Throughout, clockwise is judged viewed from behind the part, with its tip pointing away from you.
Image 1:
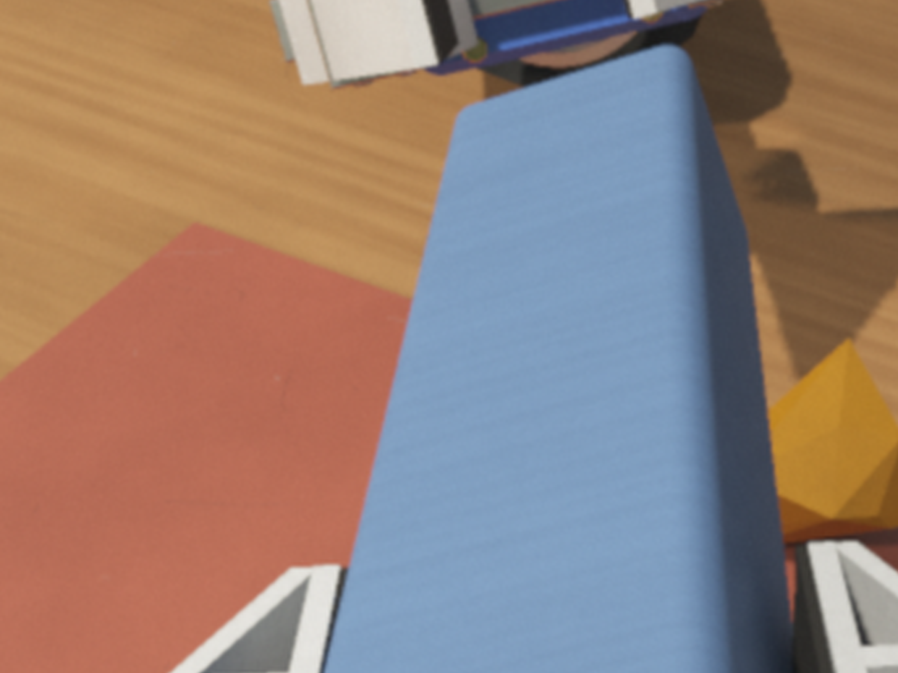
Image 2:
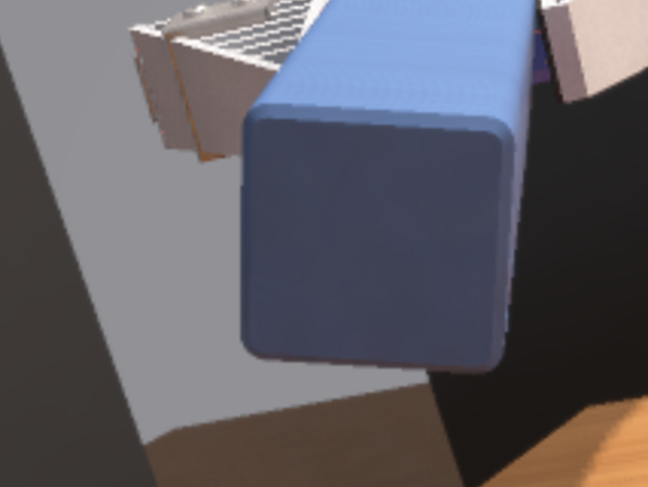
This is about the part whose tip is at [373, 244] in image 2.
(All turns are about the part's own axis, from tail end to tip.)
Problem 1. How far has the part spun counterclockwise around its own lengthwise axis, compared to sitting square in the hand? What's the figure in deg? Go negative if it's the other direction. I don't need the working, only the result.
16.3
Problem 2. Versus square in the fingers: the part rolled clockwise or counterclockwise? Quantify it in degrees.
counterclockwise, 16.3 deg
